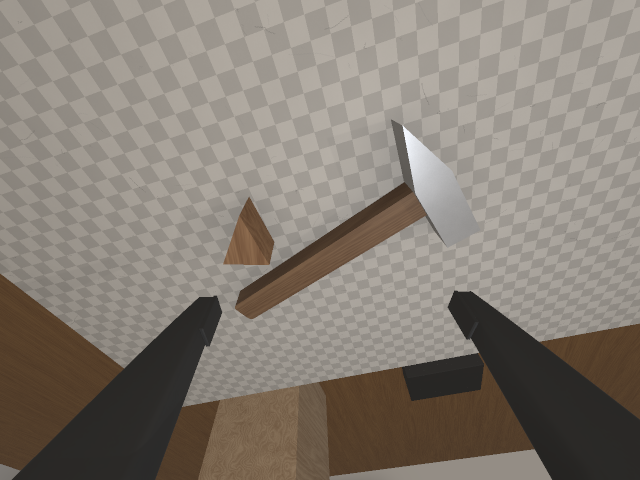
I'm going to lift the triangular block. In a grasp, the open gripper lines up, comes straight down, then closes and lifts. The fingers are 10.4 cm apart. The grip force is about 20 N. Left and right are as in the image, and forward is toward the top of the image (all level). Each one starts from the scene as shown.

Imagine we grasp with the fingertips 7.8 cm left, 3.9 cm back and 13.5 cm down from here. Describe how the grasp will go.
It's held firmly, and lifts cleanly.

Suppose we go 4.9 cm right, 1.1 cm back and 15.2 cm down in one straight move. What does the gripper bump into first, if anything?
The hammer

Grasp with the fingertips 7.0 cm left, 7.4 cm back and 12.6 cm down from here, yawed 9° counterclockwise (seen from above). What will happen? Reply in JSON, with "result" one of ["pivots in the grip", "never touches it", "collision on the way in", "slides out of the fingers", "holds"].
{"result": "collision on the way in"}
